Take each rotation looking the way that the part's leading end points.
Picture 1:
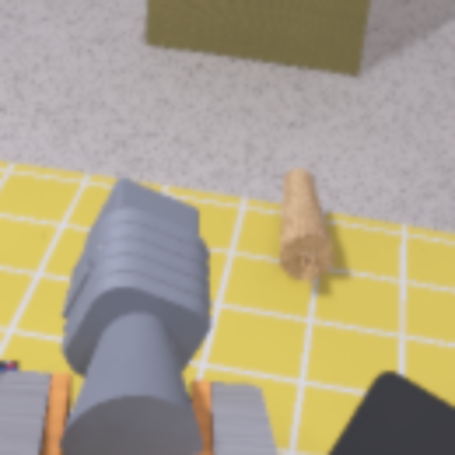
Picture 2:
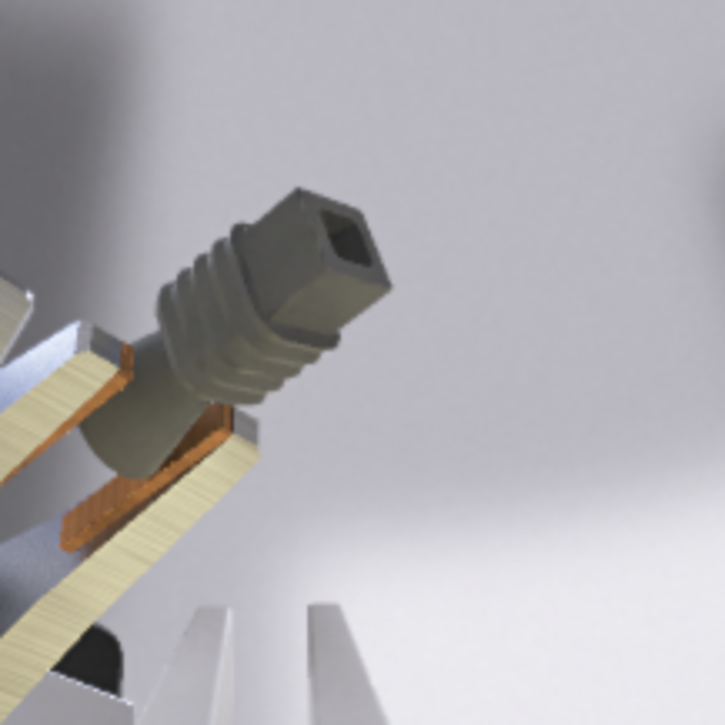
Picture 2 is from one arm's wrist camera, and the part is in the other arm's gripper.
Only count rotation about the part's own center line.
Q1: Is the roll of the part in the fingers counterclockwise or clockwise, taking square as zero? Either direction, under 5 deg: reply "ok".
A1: Clockwise
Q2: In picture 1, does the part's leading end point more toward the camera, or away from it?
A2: Away
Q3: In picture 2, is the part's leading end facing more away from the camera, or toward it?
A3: Toward
